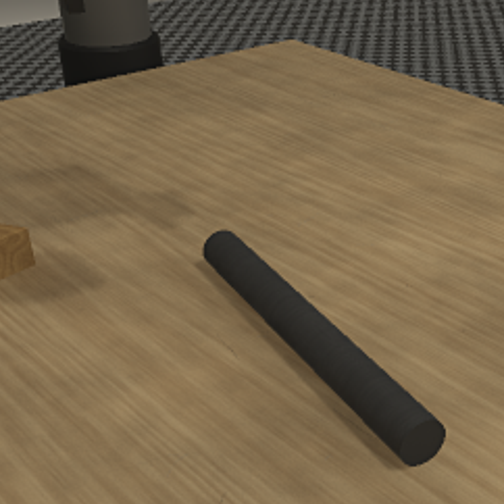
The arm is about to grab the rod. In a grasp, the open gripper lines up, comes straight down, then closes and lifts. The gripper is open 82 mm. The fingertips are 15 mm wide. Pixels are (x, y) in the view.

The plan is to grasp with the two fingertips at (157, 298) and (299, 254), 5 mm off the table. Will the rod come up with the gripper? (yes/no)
yes
